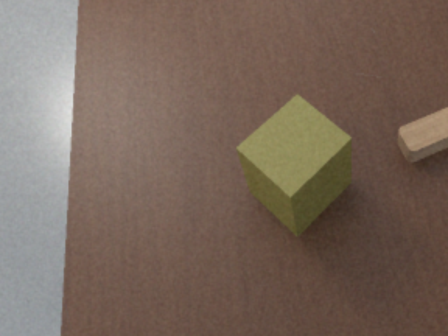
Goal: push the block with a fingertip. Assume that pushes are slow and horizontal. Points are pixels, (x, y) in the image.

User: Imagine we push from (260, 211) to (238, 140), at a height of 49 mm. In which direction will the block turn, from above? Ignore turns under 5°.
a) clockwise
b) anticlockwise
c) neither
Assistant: a
